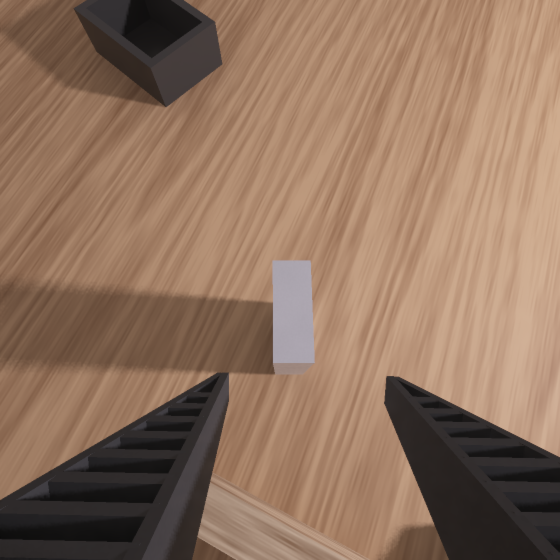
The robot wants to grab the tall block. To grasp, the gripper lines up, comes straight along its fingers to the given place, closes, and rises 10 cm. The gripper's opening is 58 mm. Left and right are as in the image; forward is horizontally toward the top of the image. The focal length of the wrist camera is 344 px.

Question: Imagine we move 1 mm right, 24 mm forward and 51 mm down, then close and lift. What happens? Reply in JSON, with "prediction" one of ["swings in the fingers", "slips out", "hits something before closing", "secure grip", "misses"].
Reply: {"prediction": "secure grip"}
